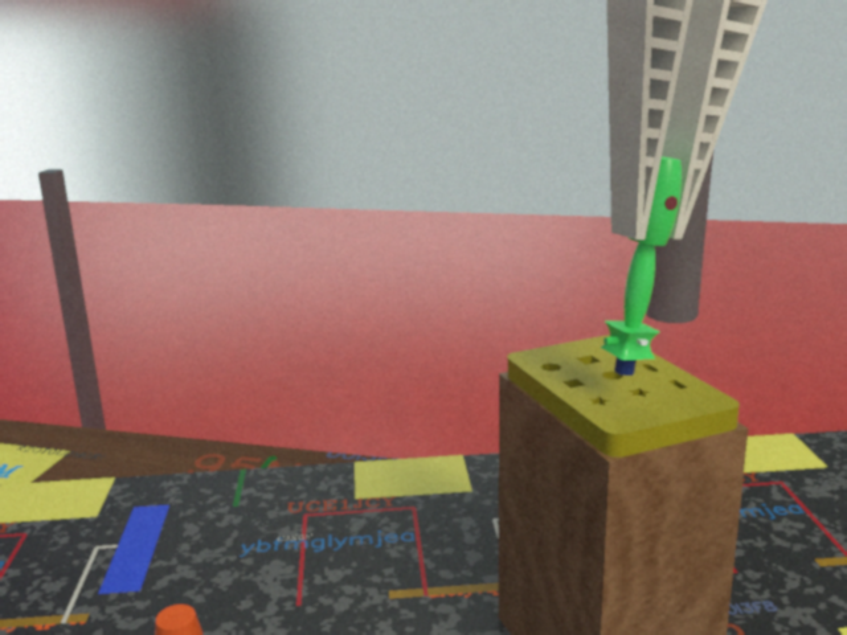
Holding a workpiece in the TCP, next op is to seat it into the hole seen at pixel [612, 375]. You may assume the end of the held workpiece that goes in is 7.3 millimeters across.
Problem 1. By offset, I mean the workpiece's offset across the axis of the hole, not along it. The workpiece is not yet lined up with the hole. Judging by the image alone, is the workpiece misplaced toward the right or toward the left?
Toward the right
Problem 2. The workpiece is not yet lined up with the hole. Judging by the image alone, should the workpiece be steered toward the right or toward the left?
Toward the left
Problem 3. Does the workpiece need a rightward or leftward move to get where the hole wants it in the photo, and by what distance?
Leftward, 4.1 mm
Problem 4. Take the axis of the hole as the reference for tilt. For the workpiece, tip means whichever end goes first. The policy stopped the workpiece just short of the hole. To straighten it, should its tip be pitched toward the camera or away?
Its tip should be pitched away from the camera.
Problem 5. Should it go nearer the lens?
No
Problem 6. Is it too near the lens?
Yes
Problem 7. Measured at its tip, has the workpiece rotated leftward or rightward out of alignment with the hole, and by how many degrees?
Leftward, 6.3°
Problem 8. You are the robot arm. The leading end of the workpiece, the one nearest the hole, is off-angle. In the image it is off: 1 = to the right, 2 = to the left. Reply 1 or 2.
2
